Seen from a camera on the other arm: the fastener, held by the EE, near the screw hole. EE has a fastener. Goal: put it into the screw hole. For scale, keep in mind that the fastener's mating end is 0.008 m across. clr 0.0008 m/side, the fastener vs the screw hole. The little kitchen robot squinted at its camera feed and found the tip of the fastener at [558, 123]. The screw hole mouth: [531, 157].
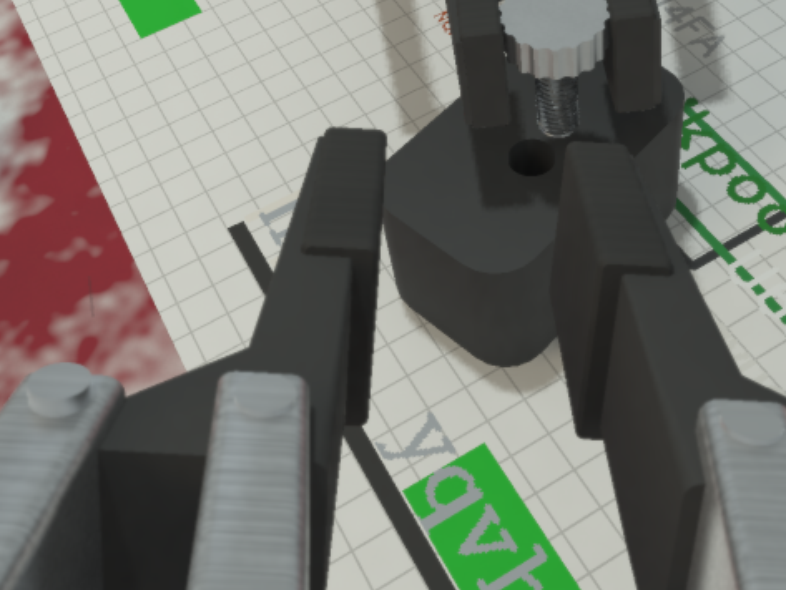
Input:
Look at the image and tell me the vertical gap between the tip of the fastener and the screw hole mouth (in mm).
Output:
8.7 mm
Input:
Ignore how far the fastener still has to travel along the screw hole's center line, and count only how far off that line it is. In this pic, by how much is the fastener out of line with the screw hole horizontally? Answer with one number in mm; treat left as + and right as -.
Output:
-5.4 mm
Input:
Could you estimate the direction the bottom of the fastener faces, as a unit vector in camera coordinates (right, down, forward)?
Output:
[0.11, 0.69, 0.71]
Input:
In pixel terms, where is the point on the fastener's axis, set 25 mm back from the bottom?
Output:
[554, 28]
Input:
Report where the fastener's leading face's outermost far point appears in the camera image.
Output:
[557, 108]
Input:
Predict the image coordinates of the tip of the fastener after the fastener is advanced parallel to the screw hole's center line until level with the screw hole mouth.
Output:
[559, 152]
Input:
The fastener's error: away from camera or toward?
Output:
Away from the camera.
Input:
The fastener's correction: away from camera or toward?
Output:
Toward the camera.
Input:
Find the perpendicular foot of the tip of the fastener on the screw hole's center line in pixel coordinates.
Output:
[529, 128]
